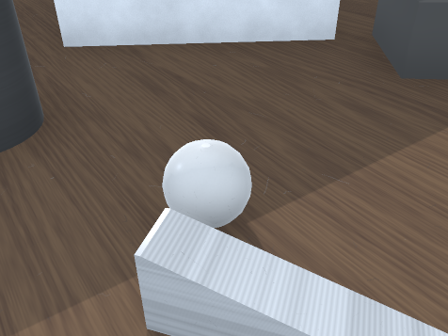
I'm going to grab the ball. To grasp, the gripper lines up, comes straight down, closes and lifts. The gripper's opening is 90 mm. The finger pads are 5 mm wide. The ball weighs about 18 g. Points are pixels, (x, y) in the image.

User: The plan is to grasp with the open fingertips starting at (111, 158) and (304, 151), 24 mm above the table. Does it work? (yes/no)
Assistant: no
